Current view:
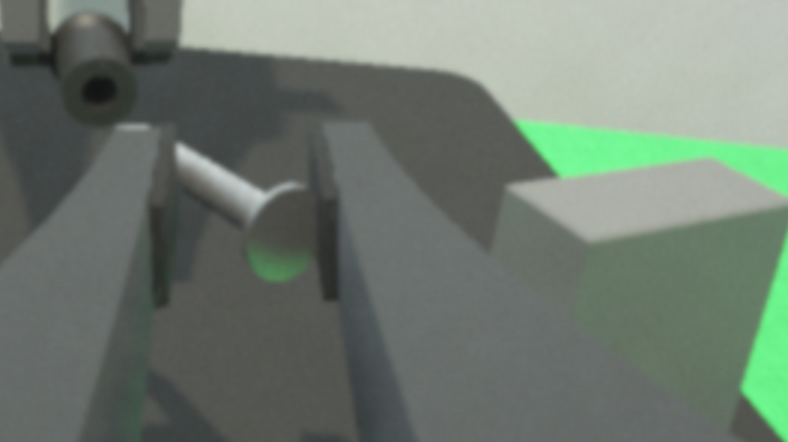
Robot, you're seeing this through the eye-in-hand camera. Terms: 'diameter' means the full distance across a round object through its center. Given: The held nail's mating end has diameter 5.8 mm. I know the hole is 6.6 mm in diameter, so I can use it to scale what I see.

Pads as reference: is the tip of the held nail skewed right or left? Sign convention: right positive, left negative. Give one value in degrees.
-32
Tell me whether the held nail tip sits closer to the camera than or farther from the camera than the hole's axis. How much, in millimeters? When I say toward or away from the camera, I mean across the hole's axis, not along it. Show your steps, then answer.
Tip at (116,128), hole at (99,92)
Gap along the axis ≈ 18.5 mm
Pushed straight in, it lands at (105,86)
Its miss has a component of 4.5 px closer to the camera
Scale that way ≈ 5.18 px/mm
Offset = 4.5 / 5.18 = 0.9 mm
So: 0.9 mm closer
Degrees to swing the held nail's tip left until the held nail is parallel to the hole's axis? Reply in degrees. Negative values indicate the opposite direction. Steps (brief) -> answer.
Tip at (116,128)
30 mm back along its center line: (210,186)
If it were straight, that would be at (139,214)
The difference has a component of 76.7 px right
At about 7.14 px/mm, that's 76.7 / 7.14 = 10.7 mm
Its rear end leans asin(10.7 / 30) = 21° that way, so its tip points left
So: -21
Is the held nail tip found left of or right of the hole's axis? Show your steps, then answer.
Tip at (116,128), hole at (99,92)
Gap along the axis ≈ 18.5 mm
Pushed straight in, it lands at (105,86)
Its miss has a component of 6.8 px right
Scale that way ≈ 5.7 px/mm
Offset = 6.8 / 5.7 = 1.2 mm
So: right
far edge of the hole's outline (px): (104,109)
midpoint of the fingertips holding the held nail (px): (243,167)
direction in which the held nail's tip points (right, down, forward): [-0.58, -0.20, 0.79]
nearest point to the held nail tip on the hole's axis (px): (110,135)
